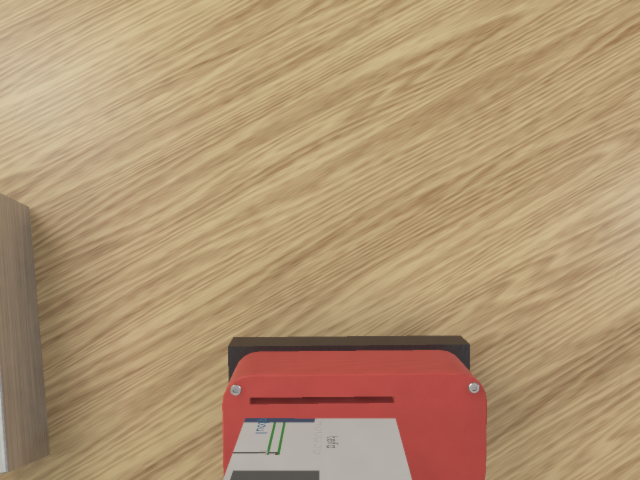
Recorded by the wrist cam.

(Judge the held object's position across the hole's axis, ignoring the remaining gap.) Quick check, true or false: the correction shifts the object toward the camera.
True

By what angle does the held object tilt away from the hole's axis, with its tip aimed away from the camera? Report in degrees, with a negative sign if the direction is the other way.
-1

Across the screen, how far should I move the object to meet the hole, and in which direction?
1.0 mm to the right

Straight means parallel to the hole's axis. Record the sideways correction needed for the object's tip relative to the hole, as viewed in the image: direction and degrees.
Left, 2°

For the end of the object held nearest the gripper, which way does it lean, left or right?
left

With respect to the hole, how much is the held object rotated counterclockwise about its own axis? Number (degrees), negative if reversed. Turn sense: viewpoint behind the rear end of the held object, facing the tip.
0

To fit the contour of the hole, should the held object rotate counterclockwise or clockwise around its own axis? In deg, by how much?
0°

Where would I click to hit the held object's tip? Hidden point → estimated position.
x=320, y=419

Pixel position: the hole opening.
x=322, y=400

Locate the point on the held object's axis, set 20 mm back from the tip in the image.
x=319, y=443

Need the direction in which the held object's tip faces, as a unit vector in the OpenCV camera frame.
[0.02, -0.10, 1.00]

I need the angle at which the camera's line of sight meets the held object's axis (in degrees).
22

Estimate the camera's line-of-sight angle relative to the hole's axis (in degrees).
19

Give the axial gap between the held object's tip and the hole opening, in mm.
14.7

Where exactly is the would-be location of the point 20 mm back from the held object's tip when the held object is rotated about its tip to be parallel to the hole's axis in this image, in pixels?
x=321, y=441

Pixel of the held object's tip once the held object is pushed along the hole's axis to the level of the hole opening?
x=319, y=405
